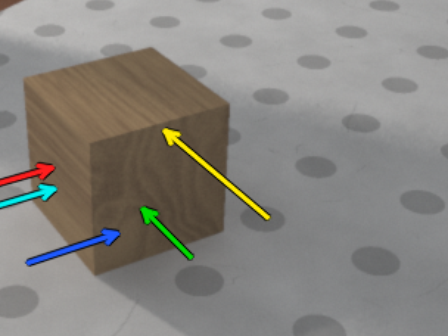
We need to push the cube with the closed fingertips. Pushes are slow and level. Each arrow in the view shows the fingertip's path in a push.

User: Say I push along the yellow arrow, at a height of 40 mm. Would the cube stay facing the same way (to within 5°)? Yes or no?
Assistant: No
